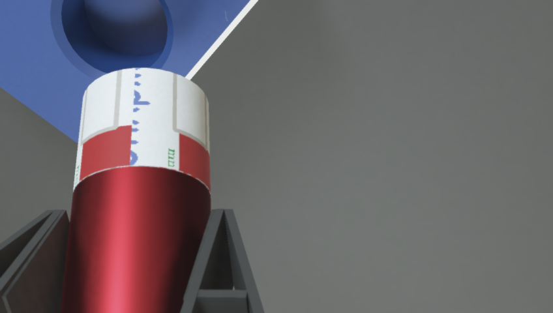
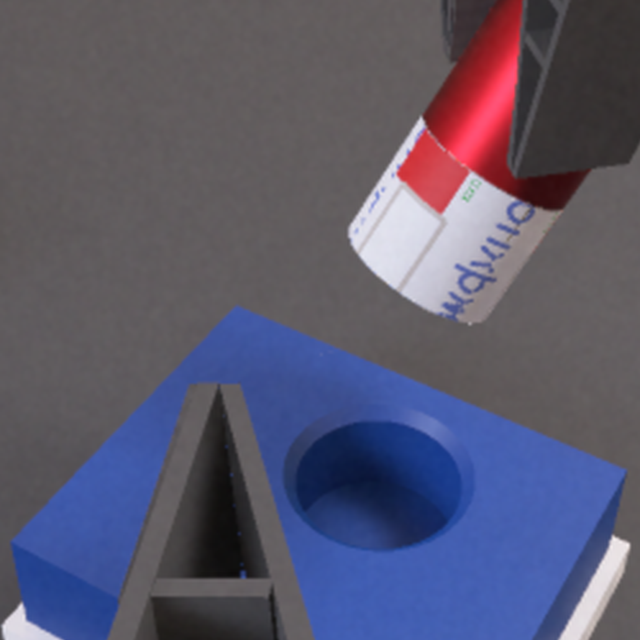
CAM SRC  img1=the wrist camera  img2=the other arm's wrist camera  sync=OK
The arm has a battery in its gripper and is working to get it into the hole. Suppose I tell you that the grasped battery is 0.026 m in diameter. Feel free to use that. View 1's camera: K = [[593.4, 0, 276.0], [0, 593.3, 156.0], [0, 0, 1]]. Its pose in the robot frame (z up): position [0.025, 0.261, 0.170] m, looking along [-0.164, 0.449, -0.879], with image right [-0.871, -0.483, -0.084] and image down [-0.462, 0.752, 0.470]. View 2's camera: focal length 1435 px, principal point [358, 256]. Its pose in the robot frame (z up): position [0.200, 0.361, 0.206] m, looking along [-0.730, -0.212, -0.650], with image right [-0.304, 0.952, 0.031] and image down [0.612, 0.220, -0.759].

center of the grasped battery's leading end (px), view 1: [147, 105]
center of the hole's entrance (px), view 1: [111, 26]
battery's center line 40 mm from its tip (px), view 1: [139, 288]
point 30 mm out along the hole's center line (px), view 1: [63, 67]
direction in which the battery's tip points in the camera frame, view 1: [-0.08, -0.86, 0.50]
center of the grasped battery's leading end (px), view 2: [417, 272]
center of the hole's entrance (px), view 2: [379, 473]
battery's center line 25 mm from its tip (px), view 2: [504, 144]
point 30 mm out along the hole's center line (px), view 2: [387, 340]
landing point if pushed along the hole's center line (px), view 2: [408, 396]
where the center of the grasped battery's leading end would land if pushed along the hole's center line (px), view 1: [177, 61]

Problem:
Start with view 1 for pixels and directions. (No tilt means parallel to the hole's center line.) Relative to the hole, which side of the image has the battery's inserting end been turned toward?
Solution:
Left

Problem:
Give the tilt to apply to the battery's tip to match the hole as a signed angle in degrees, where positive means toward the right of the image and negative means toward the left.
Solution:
+8.4°

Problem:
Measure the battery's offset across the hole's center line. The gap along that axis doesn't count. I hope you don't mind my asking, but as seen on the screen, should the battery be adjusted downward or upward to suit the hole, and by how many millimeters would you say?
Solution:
Upward, 8.5 mm

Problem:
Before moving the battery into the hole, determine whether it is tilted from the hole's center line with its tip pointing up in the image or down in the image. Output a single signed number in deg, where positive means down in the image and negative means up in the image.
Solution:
-31.9

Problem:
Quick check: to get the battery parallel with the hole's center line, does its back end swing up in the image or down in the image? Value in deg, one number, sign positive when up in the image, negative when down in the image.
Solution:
31.9

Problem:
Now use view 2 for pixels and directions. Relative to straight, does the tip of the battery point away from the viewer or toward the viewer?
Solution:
toward

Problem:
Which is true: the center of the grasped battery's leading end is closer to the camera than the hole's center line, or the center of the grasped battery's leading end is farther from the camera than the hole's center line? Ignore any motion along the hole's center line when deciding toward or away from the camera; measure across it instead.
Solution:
farther

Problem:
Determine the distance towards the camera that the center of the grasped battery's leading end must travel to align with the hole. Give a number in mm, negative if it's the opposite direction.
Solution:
17.7
